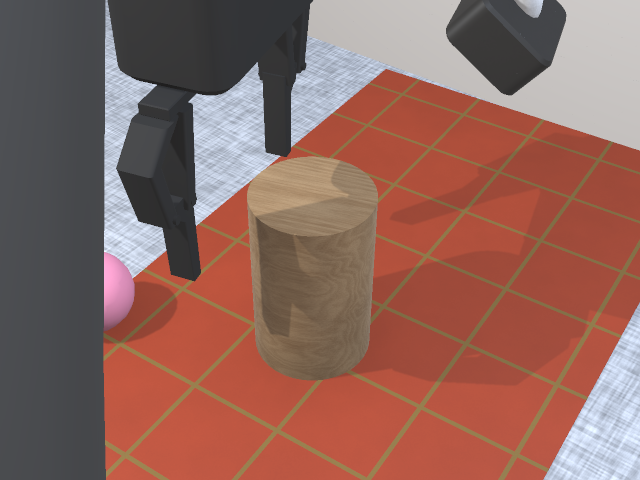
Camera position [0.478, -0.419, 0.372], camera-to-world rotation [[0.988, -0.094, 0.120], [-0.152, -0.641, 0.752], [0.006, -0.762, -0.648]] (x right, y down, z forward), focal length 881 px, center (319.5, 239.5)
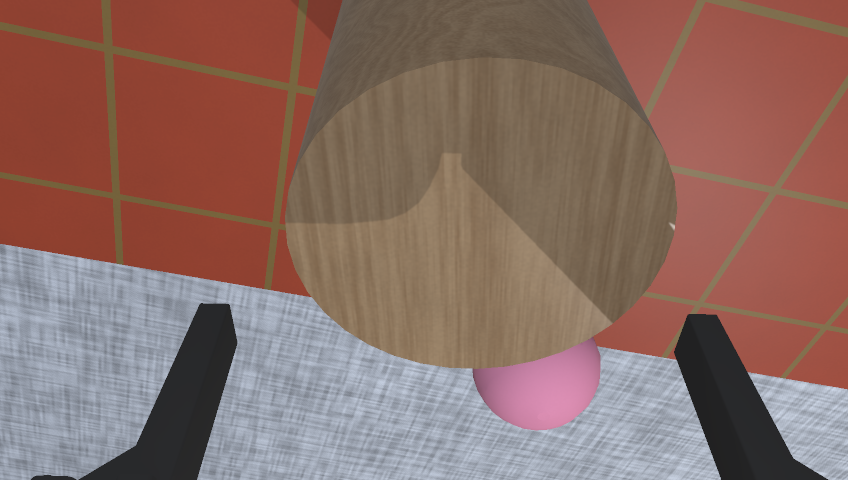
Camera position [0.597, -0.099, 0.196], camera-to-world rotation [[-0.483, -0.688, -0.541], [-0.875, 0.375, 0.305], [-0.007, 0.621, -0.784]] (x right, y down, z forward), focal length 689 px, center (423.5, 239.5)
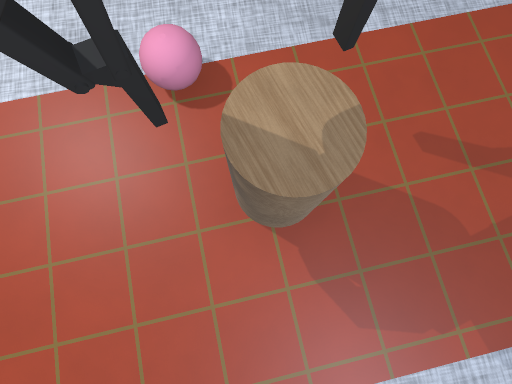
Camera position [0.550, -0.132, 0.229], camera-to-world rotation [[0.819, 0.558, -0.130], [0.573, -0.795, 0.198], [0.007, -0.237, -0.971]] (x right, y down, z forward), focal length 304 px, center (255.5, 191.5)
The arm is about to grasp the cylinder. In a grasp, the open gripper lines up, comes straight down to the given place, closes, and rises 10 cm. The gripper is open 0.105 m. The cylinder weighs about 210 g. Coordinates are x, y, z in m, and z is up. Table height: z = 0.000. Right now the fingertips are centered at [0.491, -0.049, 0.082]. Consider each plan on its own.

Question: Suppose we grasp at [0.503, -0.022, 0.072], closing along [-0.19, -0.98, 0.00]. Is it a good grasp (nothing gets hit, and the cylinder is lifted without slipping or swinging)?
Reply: No

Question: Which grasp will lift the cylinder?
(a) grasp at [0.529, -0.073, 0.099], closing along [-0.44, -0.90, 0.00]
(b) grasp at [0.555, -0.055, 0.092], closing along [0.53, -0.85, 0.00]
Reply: (a)

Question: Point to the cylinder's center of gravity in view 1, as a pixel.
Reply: [312, 270]
